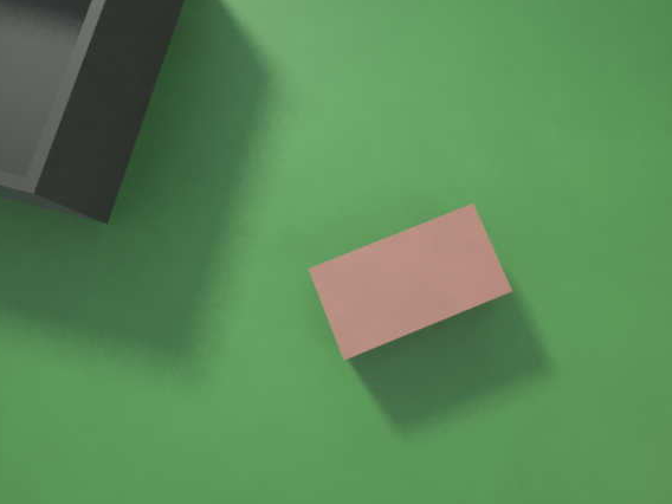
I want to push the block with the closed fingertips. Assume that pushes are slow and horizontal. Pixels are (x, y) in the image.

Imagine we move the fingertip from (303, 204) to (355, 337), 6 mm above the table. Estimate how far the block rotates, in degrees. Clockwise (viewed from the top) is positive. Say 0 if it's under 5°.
-56
